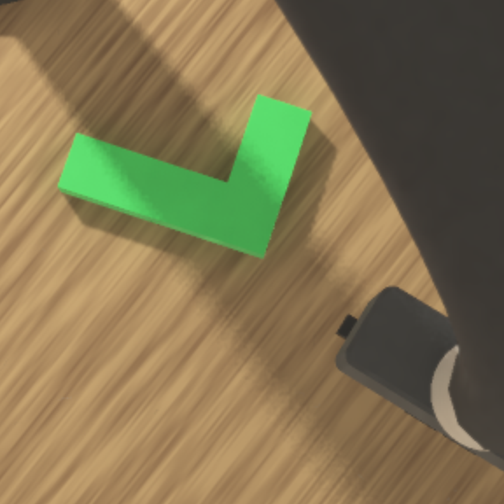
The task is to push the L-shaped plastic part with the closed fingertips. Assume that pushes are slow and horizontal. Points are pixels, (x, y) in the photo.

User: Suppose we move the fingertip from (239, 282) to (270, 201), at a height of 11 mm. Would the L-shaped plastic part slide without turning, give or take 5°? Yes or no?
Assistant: No
